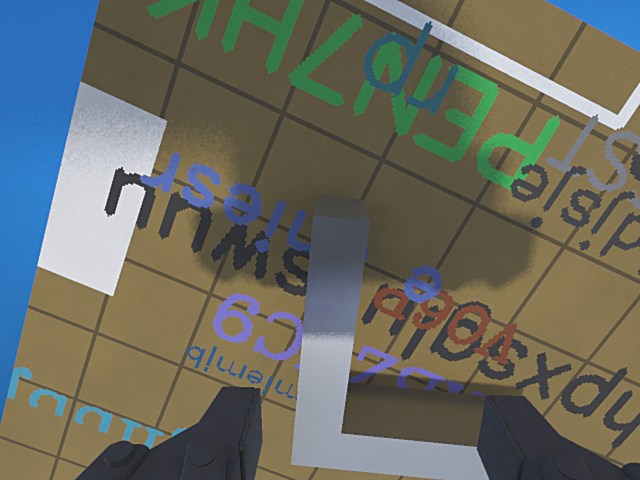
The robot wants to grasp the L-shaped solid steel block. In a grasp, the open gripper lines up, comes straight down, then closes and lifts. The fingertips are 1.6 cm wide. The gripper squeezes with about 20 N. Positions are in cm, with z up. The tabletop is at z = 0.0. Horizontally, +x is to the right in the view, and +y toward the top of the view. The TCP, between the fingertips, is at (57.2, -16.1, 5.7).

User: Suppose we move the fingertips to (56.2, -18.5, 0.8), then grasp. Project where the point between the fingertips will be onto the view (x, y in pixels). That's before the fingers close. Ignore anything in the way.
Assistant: (329, 370)

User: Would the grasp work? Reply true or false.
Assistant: true

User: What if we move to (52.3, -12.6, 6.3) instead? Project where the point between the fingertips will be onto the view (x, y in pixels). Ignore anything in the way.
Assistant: (127, 287)

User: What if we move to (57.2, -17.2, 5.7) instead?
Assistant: (370, 453)

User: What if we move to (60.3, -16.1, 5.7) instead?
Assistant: (505, 422)

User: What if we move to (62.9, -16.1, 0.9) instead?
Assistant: (525, 318)

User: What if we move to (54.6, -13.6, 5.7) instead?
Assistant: (257, 322)
